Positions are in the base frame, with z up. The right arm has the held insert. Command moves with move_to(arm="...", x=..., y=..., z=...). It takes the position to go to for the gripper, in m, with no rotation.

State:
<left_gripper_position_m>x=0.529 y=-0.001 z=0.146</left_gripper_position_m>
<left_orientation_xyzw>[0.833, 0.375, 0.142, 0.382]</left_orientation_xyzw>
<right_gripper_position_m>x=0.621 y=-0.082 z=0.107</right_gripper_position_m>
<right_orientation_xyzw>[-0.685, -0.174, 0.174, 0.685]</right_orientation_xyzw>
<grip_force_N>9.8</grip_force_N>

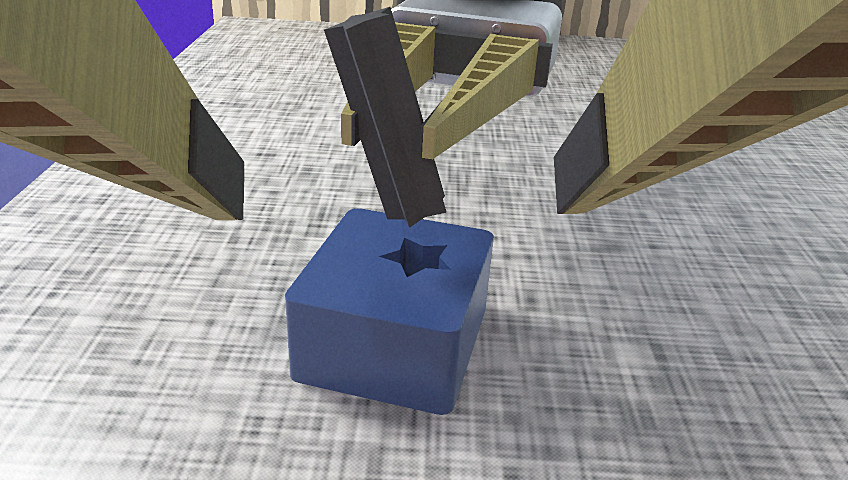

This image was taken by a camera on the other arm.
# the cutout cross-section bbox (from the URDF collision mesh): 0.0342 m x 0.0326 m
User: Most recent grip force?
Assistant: 9.8 N
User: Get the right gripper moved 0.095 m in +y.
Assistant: move_to(arm="right", x=0.621, y=0.013, z=0.107)
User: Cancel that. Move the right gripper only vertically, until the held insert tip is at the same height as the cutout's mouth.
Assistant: move_to(arm="right", x=0.621, y=-0.082, z=0.080)
